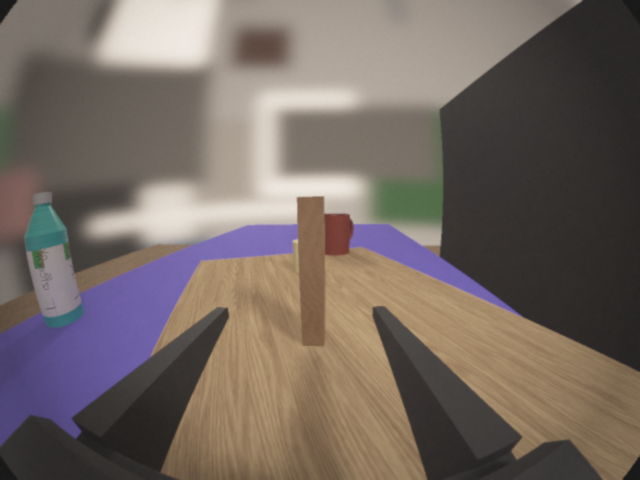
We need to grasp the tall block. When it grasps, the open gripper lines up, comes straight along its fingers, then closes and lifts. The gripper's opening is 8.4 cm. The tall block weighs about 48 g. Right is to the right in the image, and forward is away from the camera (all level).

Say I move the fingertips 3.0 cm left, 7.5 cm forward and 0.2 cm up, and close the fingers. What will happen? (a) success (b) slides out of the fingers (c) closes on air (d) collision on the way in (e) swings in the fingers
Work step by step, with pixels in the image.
Open fingertips: (226, 269) and (320, 269)
Their height above the table: 6.6 cm
Way in: a finger hits the tall block at (323, 273).
Answer: d

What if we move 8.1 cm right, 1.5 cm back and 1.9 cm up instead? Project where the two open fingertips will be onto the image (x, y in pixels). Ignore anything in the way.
(376, 293) and (505, 280)

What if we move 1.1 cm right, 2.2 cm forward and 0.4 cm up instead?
(255, 291) and (382, 288)

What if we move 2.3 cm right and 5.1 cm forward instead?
(280, 282) and (388, 279)

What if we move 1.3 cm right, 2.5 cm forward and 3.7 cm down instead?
(264, 340) and (378, 337)
